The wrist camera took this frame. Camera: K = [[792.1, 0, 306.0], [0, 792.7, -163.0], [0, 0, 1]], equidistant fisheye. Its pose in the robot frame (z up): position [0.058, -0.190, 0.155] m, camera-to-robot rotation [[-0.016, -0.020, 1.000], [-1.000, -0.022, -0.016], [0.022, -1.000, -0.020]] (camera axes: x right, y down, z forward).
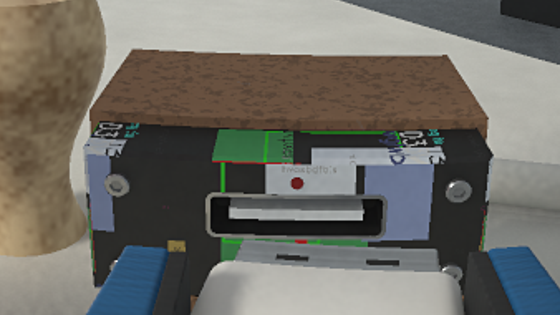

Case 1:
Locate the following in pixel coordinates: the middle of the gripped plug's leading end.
(338, 264)

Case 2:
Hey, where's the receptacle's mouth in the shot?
(296, 217)

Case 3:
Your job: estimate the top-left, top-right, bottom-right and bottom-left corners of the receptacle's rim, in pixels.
(209, 195), (383, 198), (381, 235), (210, 233)

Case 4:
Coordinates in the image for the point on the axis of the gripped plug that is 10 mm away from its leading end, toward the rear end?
(333, 300)

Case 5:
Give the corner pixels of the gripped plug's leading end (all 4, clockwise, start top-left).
(242, 238), (438, 248), (434, 287), (242, 276)

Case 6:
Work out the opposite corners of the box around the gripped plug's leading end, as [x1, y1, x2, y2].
[242, 238, 438, 287]

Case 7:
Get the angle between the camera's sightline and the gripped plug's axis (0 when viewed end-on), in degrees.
28°

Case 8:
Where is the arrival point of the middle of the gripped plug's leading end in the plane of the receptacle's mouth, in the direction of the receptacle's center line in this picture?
(332, 204)

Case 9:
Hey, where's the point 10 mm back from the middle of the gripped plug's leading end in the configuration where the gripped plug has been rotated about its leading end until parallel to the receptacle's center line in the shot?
(343, 305)

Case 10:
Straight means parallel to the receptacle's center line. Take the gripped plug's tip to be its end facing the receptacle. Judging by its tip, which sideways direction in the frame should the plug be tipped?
Left

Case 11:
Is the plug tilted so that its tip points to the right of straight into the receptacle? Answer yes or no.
yes

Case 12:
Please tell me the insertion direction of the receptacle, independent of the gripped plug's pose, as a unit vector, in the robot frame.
[1.00, 0.00, 0.00]

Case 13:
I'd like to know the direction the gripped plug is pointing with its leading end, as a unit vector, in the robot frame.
[0.99, -0.12, -0.07]

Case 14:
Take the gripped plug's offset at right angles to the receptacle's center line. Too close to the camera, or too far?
Too close.

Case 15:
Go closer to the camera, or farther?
Farther.

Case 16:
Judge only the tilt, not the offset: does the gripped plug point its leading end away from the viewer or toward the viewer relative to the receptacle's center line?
away

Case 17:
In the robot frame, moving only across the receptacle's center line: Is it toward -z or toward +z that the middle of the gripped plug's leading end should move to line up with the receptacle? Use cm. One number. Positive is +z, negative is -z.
-0.24

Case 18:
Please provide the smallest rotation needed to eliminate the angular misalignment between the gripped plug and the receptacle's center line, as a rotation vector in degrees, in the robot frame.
[0, -4, 7]
